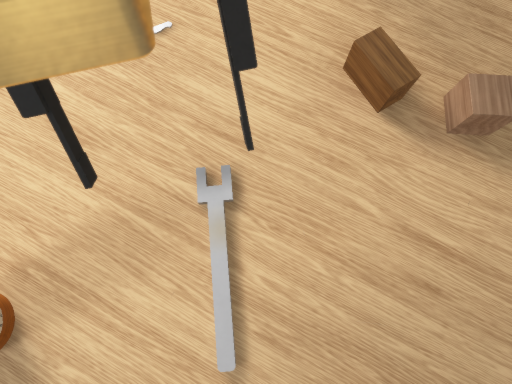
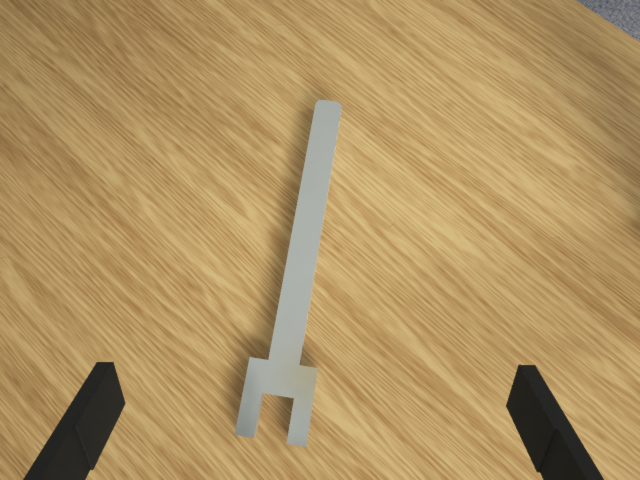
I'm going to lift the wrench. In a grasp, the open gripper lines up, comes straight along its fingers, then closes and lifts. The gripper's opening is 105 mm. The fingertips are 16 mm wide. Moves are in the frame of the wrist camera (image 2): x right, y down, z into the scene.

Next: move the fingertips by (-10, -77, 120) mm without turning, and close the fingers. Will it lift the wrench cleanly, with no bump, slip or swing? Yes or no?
No

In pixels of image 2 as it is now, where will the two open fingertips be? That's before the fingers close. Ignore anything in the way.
(204, 169) and (396, 170)

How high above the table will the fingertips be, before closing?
17 mm

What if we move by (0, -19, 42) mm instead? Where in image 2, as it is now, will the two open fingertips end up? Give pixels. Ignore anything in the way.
(173, 291) and (460, 293)
